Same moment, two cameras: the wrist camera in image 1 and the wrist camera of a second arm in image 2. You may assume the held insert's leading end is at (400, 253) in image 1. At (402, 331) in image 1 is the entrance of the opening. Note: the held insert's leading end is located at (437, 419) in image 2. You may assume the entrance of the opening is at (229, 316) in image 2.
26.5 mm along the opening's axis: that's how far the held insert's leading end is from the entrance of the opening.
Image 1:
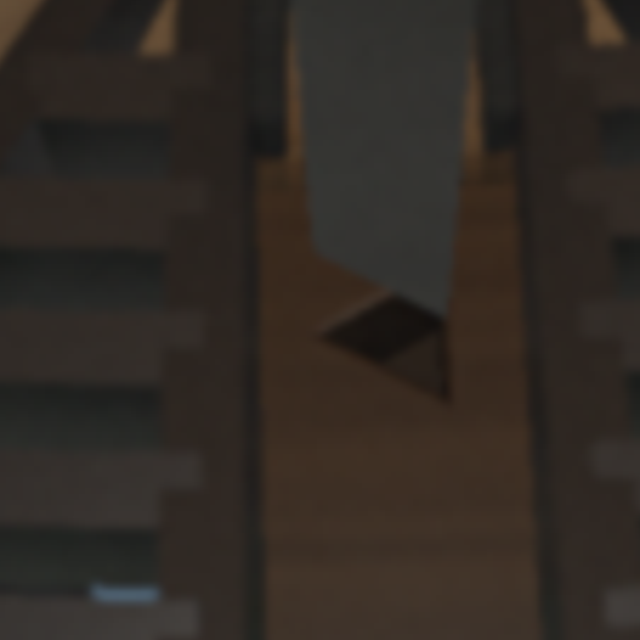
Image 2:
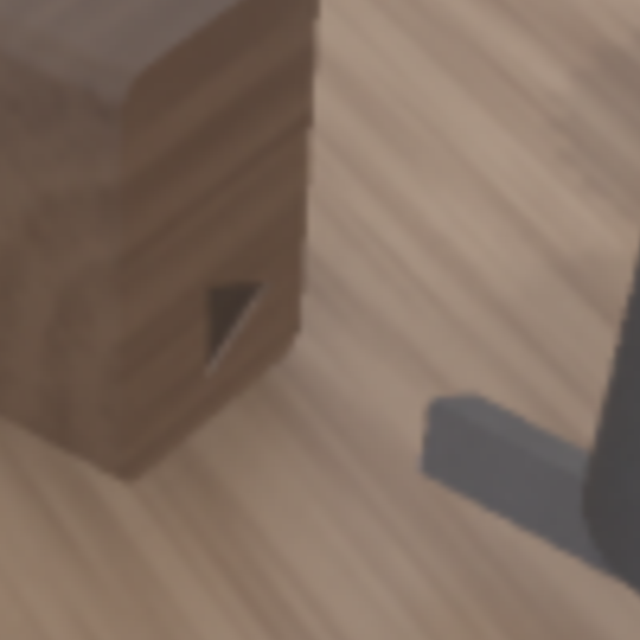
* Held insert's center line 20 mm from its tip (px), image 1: (402, 170)
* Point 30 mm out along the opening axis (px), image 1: (399, 245)
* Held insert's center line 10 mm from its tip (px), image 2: (520, 463)
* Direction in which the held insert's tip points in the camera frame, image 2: [-0.73, -0.45, 0.51]
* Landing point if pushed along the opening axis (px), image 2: (229, 318)
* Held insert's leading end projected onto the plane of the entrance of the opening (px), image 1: (402, 327)

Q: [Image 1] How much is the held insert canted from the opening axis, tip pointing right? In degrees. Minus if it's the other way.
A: -0.7

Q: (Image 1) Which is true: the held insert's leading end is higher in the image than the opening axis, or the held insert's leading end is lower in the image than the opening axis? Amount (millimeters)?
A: Higher, 0.3 mm
